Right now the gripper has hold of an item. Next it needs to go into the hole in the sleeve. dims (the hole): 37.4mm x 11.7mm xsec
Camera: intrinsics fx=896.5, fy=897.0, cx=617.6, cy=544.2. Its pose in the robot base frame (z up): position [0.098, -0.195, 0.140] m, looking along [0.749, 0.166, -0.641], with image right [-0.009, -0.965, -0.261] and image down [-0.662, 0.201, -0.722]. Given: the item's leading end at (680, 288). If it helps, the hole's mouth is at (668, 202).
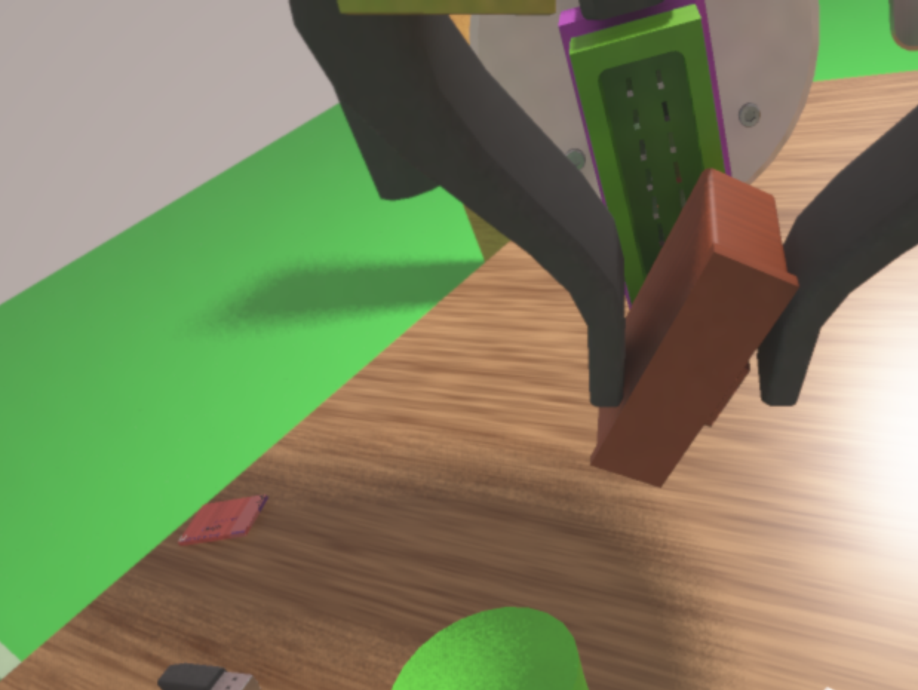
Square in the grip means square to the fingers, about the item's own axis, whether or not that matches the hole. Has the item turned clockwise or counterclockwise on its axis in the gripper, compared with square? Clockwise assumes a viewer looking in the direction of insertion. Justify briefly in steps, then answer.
Across its leading end, its midline runs from (647, 275) to (713, 301)
Square in the fingers, that would run from (643, 288) to (717, 289)
So it's rolled about 23° clockwise
Answer: clockwise
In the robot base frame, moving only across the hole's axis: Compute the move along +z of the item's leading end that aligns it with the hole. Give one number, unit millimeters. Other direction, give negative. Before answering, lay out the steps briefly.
Move right ≈ 0.1 mm, along [0.01, -1.00, -0.07]
Move to the far side ≈ -11.4 mm, along [-0.02, 0.07, -1.00]
z: 0.1 × -0.07 + -11.4 × -1.0 = 11.4 mm
Answer: 11.4
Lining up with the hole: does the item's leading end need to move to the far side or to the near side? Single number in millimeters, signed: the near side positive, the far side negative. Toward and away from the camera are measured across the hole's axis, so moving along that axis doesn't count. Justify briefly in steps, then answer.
Leading end at (680, 288), hole at (668, 202)
Gap along the axis ≈ 4.0 mm
Pushed straight in, it lands at (678, 277)
Its miss has a component of 76.1 px to the far side
Scale that way ≈ 6.67 px/mm
Offset = 76.1 / 6.67 = 11.4 mm
Answer: 11.4
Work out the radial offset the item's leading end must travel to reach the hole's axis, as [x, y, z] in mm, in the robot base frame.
[0.2, -1.0, 11.4]
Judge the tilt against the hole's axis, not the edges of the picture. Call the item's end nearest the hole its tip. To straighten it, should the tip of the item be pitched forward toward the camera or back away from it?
The tip should be pitched back away from the camera.
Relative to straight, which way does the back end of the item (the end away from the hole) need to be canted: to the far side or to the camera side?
Camera side
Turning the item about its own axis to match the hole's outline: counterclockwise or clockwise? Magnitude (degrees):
37° counterclockwise
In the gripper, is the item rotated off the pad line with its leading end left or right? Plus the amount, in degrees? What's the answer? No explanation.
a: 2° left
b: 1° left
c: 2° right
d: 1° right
c
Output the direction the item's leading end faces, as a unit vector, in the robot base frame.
[0.99, -0.07, 0.14]
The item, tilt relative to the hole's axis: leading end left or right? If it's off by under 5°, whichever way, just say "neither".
neither
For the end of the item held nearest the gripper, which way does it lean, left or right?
left
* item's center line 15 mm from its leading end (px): (683, 353)
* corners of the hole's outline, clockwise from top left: (595, 71), (683, 48), (729, 311), (655, 328)
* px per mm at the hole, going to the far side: 7.1
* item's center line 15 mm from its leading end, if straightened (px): (688, 336)
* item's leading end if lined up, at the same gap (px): (669, 212)
